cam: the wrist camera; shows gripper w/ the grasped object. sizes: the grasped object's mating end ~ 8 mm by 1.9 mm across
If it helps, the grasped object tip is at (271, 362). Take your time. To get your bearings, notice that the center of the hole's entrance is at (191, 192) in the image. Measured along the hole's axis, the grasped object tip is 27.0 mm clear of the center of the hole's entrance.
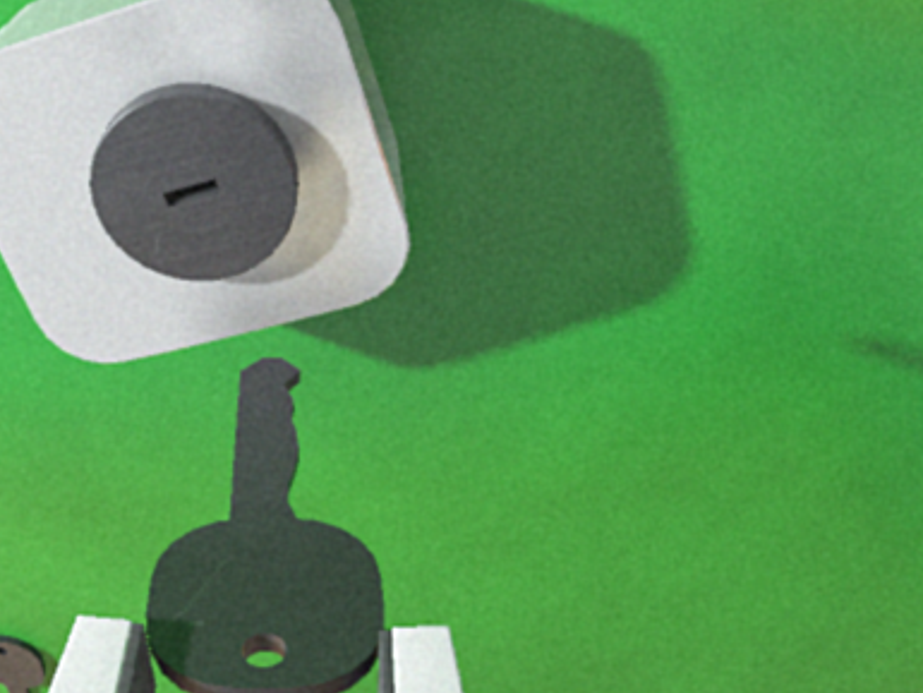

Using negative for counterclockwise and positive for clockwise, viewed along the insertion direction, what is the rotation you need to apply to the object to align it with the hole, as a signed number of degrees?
-17°
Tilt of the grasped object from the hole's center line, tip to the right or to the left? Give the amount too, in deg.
2° left
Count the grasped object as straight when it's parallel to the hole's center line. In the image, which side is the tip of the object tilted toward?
Left
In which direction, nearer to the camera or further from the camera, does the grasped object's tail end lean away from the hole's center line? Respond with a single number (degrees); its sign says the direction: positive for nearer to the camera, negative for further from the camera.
1
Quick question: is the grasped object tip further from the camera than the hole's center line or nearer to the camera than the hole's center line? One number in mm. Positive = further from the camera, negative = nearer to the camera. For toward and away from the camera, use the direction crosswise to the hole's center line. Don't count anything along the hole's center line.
8.3
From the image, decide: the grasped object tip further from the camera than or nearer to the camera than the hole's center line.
Further
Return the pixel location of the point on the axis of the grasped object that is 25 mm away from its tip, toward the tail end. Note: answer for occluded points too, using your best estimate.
(268, 491)
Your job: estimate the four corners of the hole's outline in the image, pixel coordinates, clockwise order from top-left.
(162, 193), (215, 178), (221, 192), (168, 207)
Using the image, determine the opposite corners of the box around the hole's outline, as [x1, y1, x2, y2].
[162, 178, 221, 207]
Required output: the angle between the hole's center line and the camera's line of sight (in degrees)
28
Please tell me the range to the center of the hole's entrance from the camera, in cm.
15.0 cm
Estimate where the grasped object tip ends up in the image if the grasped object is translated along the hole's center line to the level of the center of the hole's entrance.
(282, 259)
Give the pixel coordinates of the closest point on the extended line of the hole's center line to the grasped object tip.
(162, 287)
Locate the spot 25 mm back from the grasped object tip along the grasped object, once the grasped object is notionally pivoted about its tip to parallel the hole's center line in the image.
(258, 494)
